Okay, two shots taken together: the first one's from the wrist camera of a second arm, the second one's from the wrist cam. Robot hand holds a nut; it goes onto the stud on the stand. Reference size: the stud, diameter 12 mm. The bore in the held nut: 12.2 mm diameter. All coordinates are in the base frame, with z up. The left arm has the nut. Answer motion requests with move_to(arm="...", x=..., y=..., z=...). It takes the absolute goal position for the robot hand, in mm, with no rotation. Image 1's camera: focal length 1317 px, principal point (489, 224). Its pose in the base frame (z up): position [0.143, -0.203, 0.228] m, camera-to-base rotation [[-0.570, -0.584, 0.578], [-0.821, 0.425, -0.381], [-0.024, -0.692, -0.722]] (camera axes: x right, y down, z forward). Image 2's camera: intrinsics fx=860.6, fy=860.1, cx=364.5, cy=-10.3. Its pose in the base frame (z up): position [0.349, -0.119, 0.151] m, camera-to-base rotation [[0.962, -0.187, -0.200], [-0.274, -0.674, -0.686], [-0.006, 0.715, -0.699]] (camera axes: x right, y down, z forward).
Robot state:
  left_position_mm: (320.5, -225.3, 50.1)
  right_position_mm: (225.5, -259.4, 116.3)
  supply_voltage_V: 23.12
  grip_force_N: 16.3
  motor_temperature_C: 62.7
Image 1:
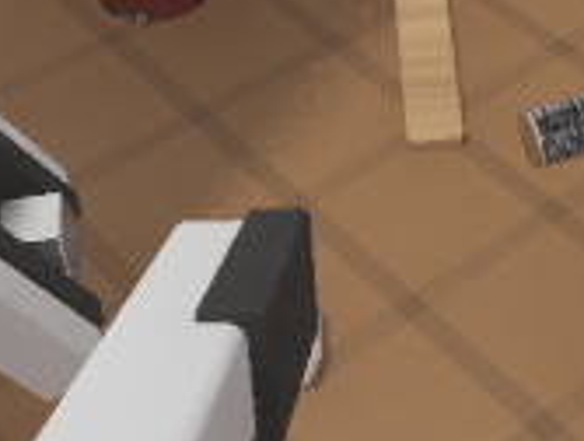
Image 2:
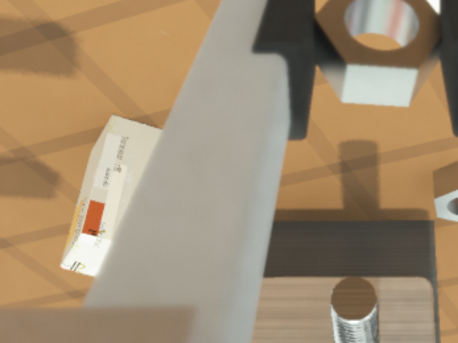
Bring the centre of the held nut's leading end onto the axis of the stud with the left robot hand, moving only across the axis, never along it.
move_to(arm="left", x=314.4, y=-223.7, z=53.8)

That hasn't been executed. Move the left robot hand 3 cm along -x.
move_to(arm="left", x=290.5, y=-225.3, z=50.1)
